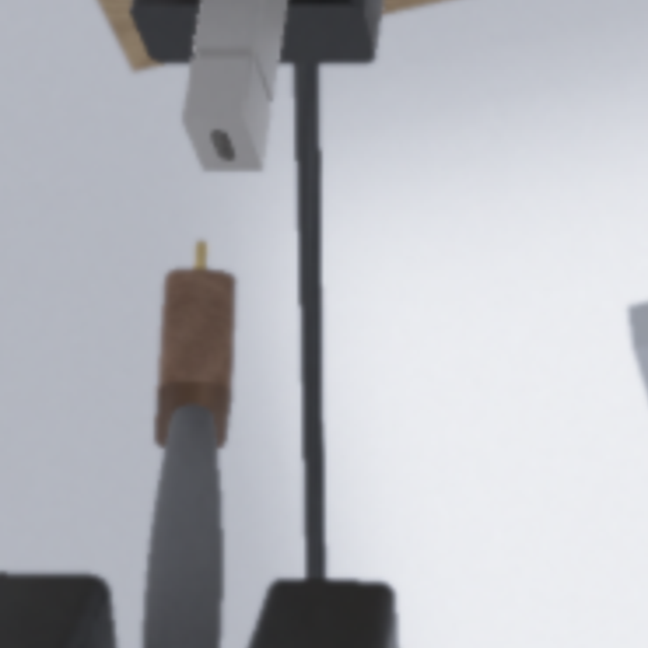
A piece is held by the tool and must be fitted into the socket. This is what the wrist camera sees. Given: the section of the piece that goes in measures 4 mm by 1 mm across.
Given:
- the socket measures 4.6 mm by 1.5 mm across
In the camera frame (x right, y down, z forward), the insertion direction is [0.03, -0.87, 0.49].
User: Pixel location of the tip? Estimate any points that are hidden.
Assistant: [200, 253]

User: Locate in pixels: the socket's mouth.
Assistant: [223, 145]

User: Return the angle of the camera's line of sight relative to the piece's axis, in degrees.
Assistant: 57°

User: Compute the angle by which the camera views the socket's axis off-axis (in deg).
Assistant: 59°

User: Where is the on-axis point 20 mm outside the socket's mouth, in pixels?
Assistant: [188, 366]

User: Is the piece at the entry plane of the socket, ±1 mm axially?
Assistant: No

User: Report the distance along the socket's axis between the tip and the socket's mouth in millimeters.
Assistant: 10.8 mm

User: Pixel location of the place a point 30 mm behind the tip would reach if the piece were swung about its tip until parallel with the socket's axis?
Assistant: [143, 618]

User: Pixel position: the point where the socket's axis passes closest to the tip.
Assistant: [205, 261]

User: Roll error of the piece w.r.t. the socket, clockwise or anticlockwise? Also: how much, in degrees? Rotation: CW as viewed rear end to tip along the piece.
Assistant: Unclear from this view: somewhere between 27° clockwise and 5° anticlockwise. A closer look or another angle would help.

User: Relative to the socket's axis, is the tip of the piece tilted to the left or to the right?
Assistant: Left

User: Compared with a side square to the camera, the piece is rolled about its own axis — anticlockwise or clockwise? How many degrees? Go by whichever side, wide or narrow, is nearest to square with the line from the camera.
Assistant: Hard to tell from this view: somewhere between 11° clockwise and 21° anticlockwise. I'd look again from closer, or from another side.

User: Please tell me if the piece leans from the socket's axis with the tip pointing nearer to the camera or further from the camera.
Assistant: Further
